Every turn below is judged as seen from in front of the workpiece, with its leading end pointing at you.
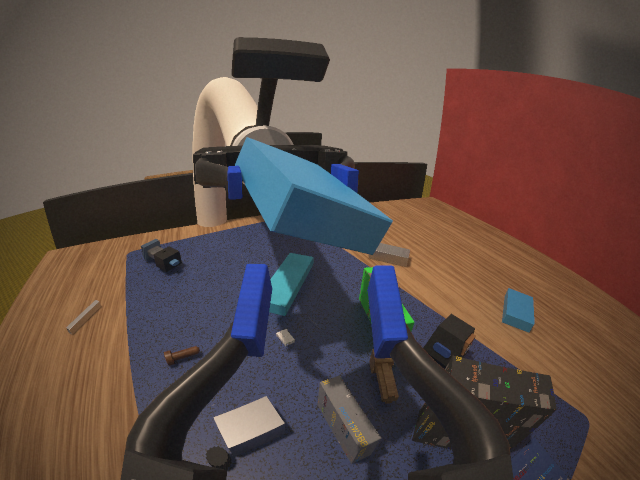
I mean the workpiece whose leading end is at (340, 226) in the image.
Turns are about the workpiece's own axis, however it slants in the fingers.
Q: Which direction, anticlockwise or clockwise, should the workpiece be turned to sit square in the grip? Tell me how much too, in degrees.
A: Anticlockwise, 23°
